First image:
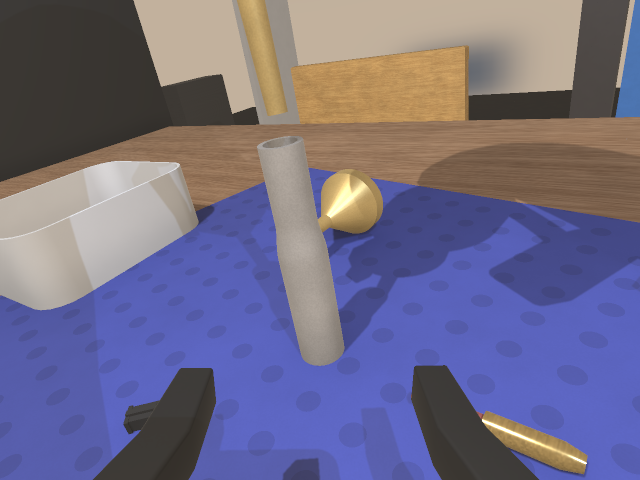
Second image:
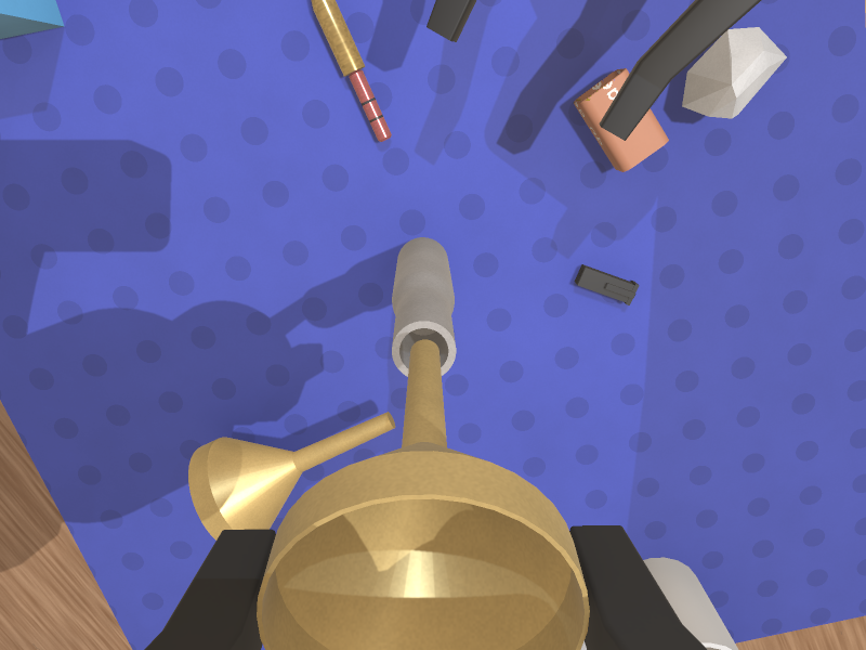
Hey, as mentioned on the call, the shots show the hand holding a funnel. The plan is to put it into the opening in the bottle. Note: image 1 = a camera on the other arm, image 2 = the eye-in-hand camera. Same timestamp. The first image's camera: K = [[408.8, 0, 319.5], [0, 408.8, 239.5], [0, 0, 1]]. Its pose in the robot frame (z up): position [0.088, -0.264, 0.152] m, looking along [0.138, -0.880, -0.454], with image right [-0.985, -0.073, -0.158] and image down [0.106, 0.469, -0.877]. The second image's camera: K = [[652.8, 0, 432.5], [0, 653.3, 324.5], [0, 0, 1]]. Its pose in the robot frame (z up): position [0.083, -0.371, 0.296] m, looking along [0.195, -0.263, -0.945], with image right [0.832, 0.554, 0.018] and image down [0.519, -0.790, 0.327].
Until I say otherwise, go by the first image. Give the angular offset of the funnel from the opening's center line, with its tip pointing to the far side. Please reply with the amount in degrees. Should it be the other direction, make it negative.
-6

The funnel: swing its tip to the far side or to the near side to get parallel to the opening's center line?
Far side

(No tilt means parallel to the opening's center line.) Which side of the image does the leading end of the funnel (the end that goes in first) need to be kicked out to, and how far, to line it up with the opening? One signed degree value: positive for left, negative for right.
2°

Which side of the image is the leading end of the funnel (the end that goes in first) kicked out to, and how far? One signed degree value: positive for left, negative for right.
-2°

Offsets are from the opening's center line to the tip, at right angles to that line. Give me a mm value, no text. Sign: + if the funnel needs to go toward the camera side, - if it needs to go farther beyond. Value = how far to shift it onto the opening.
-4.2
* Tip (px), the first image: x=277, y=113
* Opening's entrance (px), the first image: x=280, y=142
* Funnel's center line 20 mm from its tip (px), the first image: x=264, y=59
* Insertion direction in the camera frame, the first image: [0.16, 0.88, 0.45]
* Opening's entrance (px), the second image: x=423, y=351
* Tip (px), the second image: x=424, y=352
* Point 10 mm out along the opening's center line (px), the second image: x=424, y=364
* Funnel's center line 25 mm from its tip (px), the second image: x=424, y=400
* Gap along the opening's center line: 12.1 mm
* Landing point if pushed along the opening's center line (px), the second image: x=424, y=337
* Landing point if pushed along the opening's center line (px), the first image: x=283, y=144

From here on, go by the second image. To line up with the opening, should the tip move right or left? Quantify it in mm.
0.3 mm left

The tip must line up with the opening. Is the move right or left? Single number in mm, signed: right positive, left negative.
-0.3
